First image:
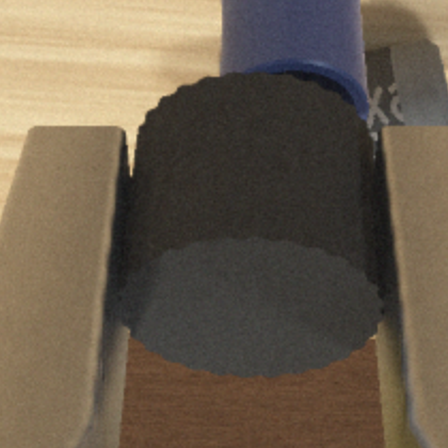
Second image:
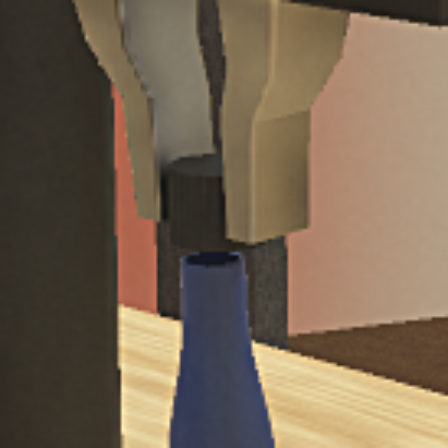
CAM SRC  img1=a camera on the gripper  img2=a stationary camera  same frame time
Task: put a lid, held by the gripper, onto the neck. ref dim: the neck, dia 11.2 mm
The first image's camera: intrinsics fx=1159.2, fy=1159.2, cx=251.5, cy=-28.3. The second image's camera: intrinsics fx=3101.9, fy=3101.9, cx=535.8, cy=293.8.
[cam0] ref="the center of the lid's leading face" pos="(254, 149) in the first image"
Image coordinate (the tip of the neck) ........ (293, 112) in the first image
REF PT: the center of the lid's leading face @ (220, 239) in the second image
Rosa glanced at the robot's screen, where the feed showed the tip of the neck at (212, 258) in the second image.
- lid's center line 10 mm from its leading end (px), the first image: (251, 272)
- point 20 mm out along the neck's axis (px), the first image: (300, 360)
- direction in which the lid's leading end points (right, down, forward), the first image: [0.02, -0.69, 0.73]
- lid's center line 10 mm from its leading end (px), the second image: (218, 181)
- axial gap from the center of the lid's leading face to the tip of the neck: 4.0 mm
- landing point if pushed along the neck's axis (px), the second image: (221, 262)
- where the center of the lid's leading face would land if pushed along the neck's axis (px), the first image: (254, 107)
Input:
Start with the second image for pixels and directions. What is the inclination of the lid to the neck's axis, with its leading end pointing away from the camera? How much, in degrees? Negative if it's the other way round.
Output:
0
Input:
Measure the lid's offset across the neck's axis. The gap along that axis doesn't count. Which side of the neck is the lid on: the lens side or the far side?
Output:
the lens side
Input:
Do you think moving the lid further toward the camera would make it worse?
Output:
Yes
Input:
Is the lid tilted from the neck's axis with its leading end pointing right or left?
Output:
left
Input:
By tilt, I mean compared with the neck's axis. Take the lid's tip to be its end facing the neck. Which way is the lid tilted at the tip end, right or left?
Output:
Left
